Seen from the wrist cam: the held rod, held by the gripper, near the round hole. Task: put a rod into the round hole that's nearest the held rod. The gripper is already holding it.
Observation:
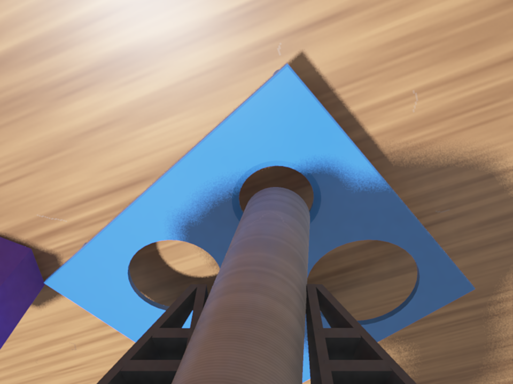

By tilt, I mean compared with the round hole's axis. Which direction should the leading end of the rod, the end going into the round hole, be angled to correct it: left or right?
left

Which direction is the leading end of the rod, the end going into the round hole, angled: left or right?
right

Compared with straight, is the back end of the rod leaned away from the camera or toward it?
Toward the camera

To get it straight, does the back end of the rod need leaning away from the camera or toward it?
Away from the camera

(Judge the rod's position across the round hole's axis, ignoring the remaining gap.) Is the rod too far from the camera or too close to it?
Too far from the camera, by 3.5 mm.

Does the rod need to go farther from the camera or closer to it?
Closer to the camera, by 3.5 mm.

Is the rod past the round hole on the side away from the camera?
Yes
